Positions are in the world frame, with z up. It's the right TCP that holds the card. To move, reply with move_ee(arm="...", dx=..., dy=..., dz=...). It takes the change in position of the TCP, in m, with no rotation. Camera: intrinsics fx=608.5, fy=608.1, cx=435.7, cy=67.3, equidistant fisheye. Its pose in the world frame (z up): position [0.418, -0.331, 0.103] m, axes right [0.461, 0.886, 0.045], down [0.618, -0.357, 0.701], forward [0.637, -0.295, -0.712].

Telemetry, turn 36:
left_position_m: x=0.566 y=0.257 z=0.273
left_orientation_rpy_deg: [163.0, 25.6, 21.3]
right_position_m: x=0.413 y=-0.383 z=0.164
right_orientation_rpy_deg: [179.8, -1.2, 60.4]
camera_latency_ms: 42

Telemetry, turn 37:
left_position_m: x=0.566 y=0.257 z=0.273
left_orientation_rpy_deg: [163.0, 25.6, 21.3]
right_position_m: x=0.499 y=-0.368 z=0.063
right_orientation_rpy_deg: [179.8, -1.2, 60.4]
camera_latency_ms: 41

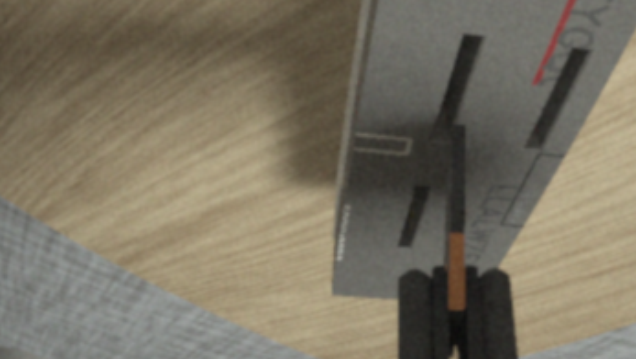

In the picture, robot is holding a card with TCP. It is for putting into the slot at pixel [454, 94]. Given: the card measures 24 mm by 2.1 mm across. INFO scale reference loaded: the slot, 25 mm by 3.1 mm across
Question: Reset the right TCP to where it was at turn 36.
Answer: move_ee(arm="right", dx=-0.086, dy=-0.015, dz=0.101)
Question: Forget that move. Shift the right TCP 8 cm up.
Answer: move_ee(arm="right", dx=0.000, dy=0.000, dz=0.080)
